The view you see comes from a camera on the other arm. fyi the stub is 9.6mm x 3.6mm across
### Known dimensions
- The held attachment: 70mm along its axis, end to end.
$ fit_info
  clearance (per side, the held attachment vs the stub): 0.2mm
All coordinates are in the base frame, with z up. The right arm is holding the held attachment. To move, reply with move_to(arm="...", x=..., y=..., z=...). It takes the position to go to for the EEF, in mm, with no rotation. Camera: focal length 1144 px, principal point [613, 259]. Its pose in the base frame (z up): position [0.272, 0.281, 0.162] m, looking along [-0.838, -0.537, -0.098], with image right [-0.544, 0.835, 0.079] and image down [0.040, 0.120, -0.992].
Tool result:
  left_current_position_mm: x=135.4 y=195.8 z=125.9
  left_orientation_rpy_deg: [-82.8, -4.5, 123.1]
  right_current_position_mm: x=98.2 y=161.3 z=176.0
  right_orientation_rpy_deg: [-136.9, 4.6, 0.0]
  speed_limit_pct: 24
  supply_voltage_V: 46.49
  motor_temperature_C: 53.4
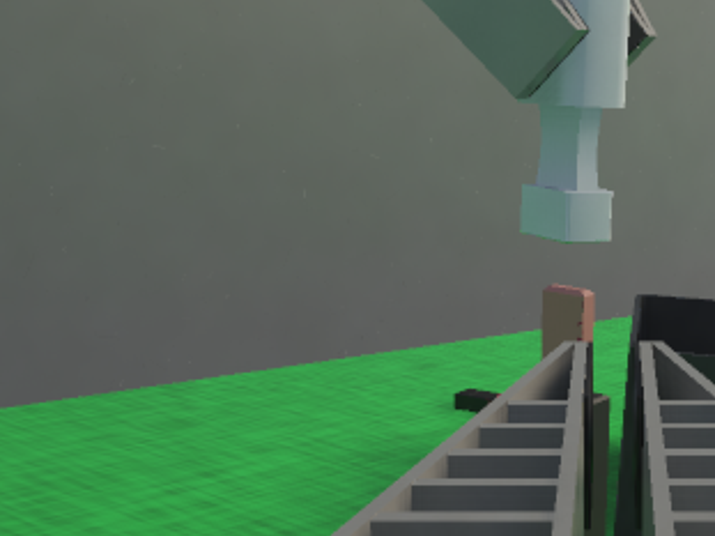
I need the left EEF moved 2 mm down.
move_to(arm="left", x=135.4, y=195.8, z=123.9)
